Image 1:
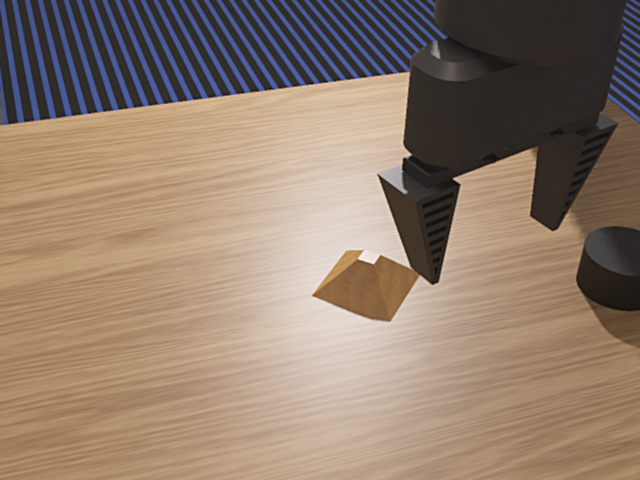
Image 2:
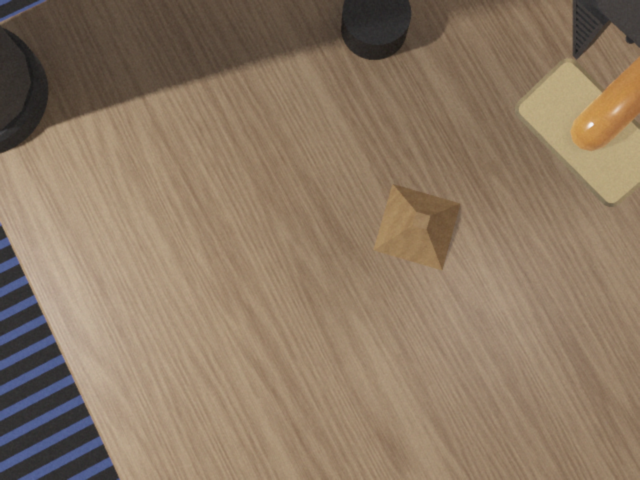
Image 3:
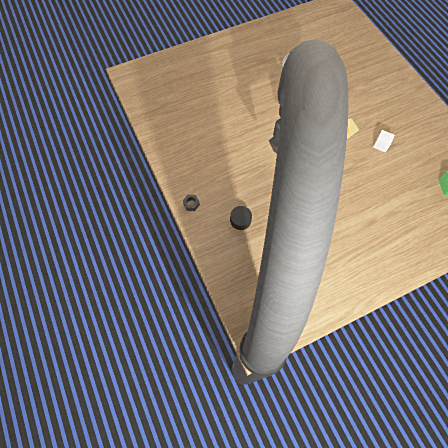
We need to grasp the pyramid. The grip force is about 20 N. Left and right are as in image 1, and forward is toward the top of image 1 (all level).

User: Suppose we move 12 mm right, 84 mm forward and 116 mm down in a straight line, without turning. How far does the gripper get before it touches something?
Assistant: About 135 mm
